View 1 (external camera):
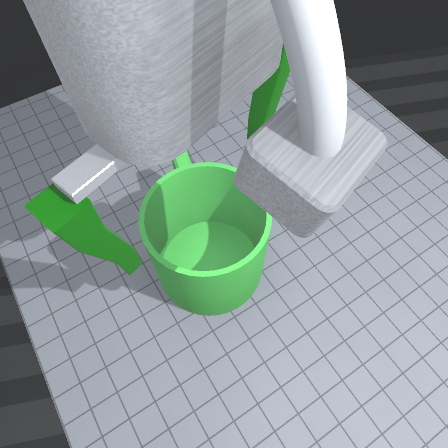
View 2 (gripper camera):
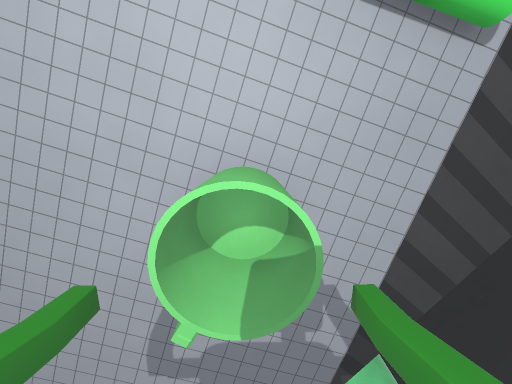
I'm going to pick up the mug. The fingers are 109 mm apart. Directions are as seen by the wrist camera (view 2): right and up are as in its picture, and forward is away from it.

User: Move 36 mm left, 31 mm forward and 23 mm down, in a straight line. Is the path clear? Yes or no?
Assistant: No

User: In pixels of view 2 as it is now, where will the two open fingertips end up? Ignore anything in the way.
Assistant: (76, 311) and (265, 309)

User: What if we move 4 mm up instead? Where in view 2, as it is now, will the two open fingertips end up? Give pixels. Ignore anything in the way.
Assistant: (98, 289) and (351, 288)

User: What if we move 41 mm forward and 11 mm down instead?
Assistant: (148, 282) and (322, 281)

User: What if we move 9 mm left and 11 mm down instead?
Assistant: (77, 324) and (331, 322)
